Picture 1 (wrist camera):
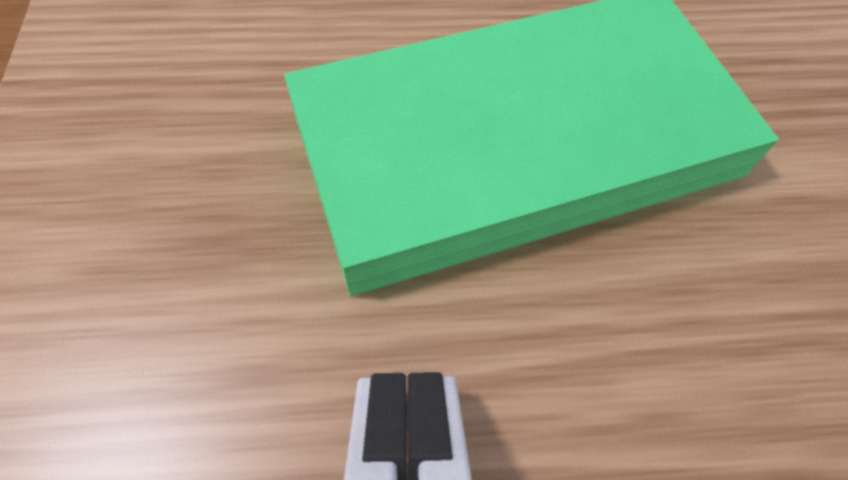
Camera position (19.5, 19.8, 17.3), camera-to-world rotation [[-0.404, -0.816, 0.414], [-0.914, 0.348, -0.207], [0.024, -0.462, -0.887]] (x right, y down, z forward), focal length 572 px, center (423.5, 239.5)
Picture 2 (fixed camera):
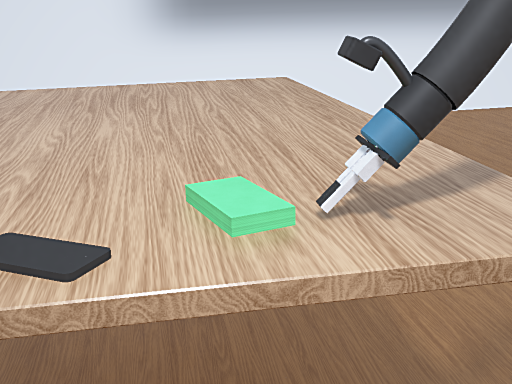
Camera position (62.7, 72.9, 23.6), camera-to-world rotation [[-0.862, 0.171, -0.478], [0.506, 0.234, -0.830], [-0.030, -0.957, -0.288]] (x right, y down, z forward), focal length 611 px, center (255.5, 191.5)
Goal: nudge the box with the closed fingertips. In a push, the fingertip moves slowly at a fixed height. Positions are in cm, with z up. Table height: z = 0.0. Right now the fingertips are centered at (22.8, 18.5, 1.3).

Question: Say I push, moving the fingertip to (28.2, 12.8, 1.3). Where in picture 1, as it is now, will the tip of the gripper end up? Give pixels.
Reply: (498, 175)

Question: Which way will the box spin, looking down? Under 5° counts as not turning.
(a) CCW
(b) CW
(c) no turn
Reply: b

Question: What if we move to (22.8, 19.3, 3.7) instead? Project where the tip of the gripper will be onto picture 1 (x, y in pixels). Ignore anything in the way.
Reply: (371, 386)

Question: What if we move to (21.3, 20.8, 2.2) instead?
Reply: (342, 478)
